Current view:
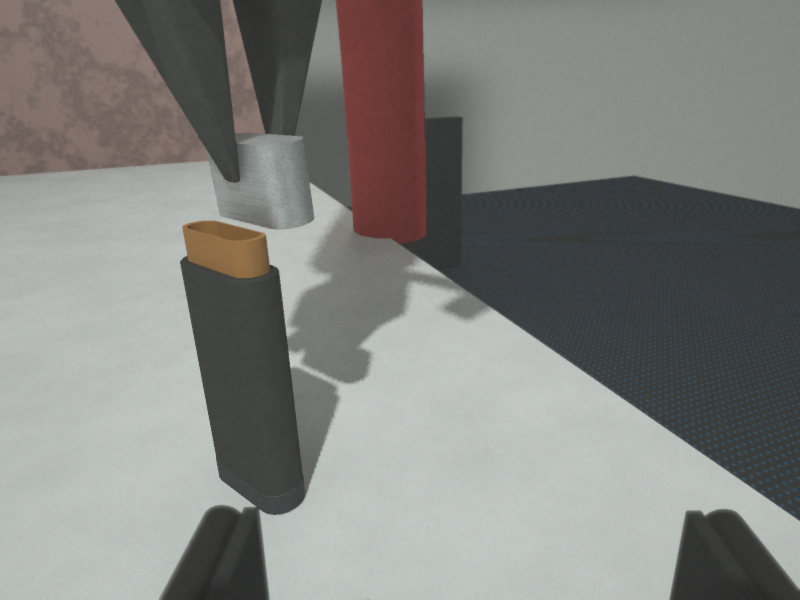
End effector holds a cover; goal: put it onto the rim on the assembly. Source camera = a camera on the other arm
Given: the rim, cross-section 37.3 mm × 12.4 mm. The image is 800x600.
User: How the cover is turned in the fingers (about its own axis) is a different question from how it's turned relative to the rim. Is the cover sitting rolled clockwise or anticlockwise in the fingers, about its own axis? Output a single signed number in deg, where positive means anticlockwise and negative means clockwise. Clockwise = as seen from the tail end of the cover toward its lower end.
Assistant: 0.0
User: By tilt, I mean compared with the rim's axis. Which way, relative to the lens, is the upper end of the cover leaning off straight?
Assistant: Toward the lens
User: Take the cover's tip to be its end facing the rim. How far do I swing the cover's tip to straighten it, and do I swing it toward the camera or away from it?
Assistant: 1.7°, toward the camera
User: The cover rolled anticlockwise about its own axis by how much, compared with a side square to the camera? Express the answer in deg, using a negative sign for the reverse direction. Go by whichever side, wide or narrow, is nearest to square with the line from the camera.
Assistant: 33.4
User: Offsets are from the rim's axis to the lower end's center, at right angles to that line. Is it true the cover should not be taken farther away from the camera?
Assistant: Yes
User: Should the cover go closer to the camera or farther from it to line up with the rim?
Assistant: Closer
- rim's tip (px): (222, 230)
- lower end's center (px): (265, 216)
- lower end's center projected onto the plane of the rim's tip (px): (266, 220)
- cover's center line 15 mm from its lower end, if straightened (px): (260, 172)
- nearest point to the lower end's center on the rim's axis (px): (222, 226)
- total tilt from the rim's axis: 3.5°
